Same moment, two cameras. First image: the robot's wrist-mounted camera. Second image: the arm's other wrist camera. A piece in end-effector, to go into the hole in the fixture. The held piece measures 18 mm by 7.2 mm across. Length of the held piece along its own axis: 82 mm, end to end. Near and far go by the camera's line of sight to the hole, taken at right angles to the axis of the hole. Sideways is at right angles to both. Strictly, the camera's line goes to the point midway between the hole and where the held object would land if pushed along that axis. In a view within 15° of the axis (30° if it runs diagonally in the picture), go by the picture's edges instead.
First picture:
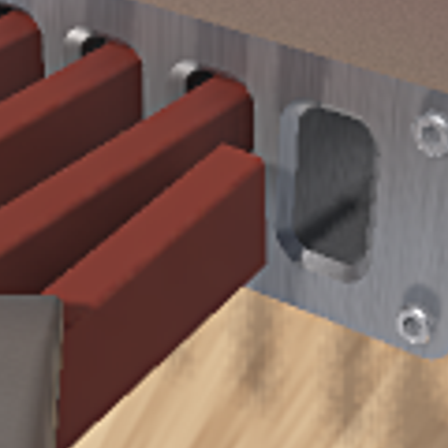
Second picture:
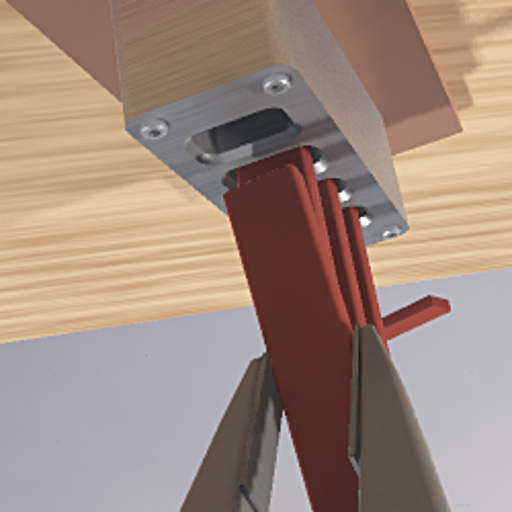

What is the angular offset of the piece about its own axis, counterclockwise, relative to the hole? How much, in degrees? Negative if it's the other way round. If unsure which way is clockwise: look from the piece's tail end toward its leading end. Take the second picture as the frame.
-0.6

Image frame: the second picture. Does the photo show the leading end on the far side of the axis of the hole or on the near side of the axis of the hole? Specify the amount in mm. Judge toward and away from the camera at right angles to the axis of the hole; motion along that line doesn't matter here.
far side, 6.5 mm

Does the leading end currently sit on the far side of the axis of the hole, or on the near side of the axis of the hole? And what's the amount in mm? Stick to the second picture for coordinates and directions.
far side, 6.5 mm
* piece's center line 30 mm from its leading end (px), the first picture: (107,326)
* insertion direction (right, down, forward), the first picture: [0.61, -0.42, 0.67]
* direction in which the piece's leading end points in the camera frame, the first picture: [0.60, -0.51, 0.61]
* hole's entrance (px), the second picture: (243,137)
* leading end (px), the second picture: (261,182)
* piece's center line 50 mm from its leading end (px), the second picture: (322,381)
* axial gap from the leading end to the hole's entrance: 8.6 mm

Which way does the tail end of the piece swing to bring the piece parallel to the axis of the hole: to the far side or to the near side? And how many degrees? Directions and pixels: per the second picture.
far side, 2.0°
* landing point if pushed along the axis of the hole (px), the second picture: (256,150)

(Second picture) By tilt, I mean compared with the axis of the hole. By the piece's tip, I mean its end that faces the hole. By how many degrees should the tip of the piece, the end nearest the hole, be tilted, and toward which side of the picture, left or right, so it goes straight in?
5.7° to the right

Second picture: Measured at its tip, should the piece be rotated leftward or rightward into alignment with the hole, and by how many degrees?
Rightward, 5.7°
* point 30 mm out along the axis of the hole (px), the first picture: (194,291)
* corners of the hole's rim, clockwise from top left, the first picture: (291,105), (369,130), (358,277), (285,250)
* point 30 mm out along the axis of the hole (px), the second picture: (264,256)
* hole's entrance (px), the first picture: (325,192)
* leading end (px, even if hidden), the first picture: (246,203)
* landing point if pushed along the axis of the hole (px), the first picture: (282,177)
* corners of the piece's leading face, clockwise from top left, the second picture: (225,192), (289,163), (298,173), (235,201)
